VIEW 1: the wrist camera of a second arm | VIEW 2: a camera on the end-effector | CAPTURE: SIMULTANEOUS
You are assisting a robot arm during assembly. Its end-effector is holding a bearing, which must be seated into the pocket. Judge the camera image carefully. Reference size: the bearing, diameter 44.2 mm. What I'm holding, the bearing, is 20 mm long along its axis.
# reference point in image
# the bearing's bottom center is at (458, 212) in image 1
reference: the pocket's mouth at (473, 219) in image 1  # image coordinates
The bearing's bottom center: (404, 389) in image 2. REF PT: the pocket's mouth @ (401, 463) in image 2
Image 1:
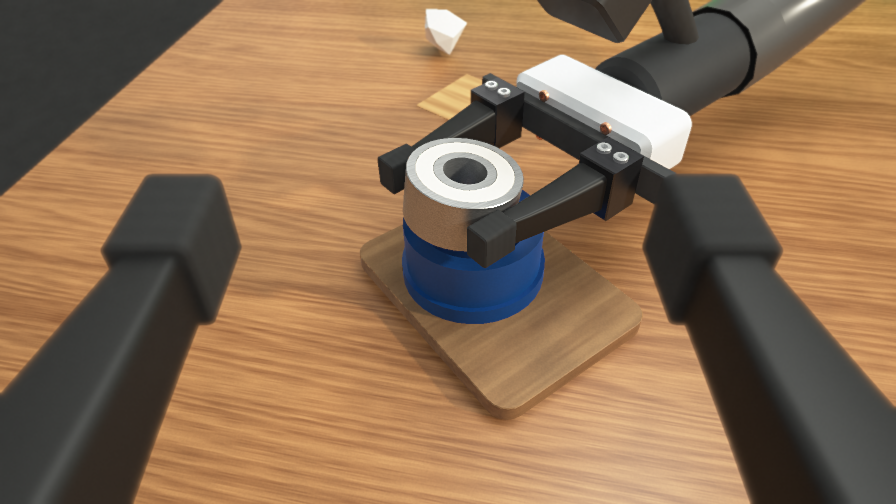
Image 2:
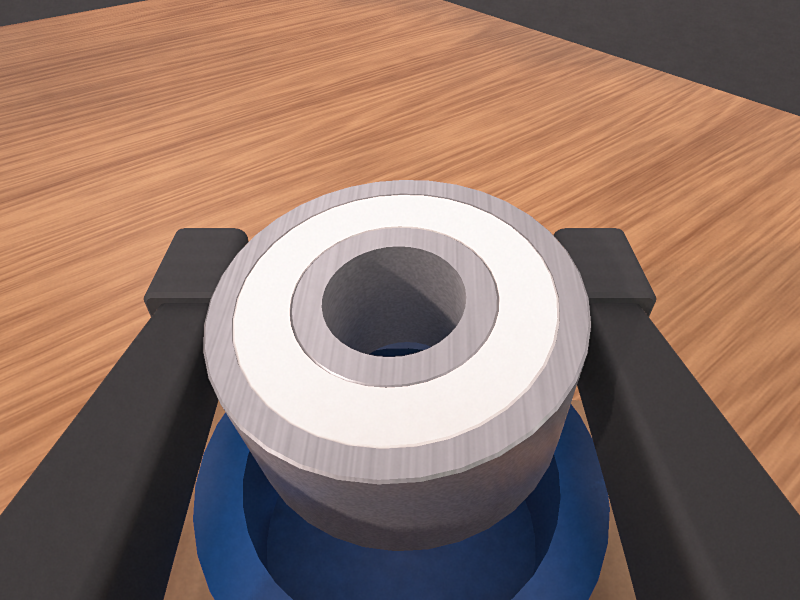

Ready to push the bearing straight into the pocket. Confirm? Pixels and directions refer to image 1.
No. Swing the bearing's rear end 7.8 degrees left, pivoting on its bottom. Move the bearing 0.006 m right and 0.004 m to the far side. Then slide it straight in.
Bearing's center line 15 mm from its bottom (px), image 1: (463, 182)
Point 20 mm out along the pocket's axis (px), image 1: (473, 181)
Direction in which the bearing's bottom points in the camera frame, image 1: [-0.10, 0.72, 0.68]
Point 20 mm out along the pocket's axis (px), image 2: (401, 374)
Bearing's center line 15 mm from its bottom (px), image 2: (397, 325)
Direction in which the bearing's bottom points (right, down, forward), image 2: [0.07, 0.65, 0.76]
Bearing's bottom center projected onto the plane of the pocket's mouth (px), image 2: (404, 420)
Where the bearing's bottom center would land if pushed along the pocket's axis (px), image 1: (458, 227)
